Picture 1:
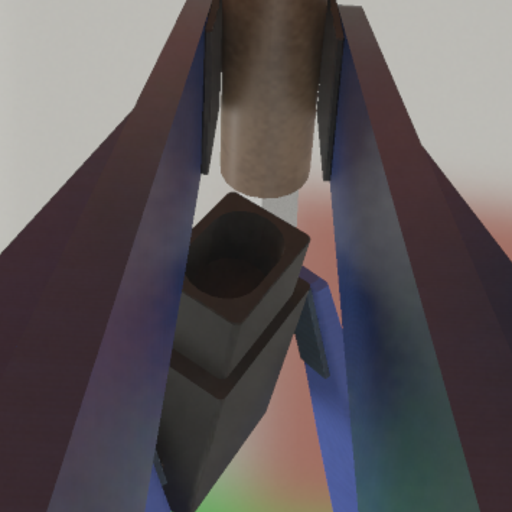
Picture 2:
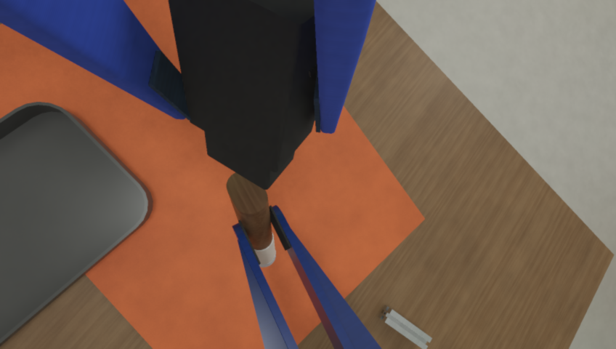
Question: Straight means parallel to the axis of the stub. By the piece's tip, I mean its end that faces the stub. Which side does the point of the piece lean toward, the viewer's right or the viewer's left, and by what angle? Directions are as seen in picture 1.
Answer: The viewer's right, 8°

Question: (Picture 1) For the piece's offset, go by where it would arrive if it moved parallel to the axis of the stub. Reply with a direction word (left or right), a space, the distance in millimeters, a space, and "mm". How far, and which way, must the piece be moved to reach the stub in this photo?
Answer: right 5.5 mm

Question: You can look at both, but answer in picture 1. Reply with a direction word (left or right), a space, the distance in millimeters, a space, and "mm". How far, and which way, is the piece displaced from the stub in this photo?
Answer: left 5.5 mm

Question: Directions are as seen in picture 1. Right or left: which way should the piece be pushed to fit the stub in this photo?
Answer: It should be pushed to the right.
